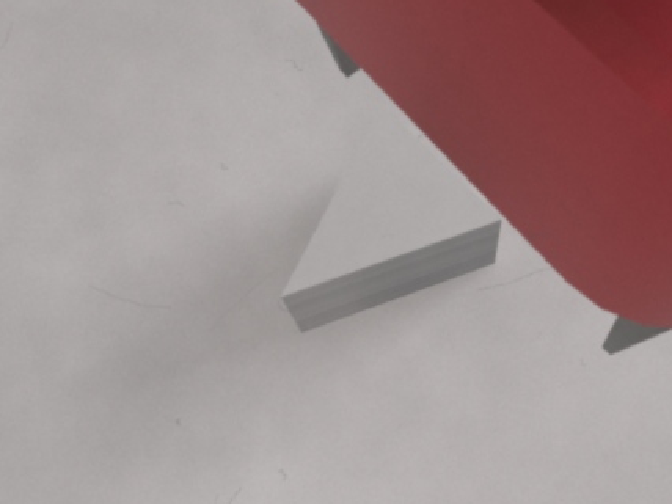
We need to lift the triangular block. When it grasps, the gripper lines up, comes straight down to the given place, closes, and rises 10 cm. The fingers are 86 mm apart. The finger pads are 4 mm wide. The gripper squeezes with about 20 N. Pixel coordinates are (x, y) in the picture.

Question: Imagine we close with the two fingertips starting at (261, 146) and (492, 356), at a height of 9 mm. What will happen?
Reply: It's held firmly, and lifts cleanly.
